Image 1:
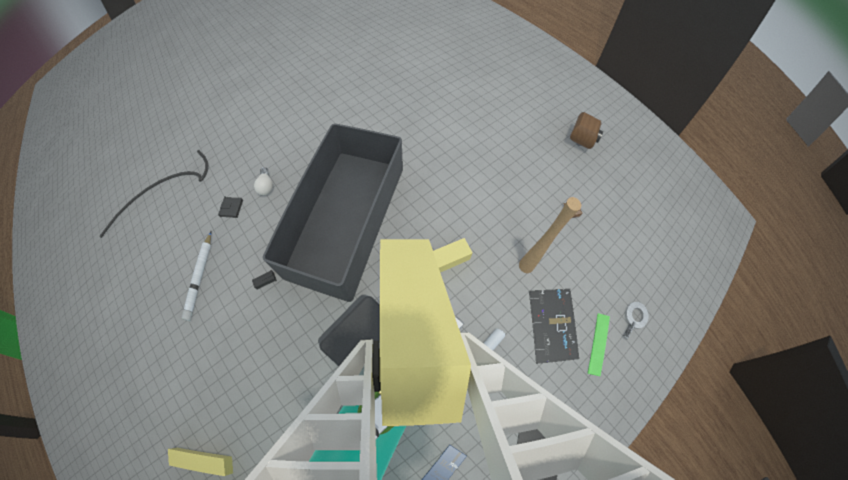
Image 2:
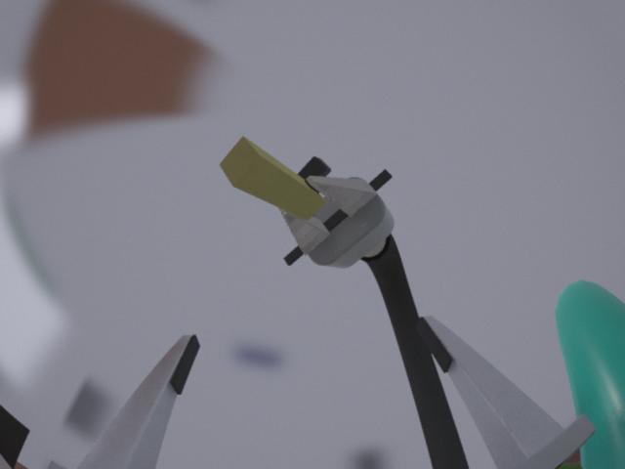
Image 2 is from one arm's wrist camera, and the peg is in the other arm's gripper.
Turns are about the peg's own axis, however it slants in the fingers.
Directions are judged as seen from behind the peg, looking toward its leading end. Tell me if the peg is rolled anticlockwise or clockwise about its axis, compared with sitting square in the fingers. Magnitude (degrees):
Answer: Clockwise, 4°
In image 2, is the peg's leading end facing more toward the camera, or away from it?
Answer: Toward
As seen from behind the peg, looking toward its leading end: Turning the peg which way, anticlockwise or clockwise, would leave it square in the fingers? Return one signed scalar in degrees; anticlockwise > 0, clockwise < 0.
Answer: 4
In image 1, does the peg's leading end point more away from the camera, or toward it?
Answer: Away
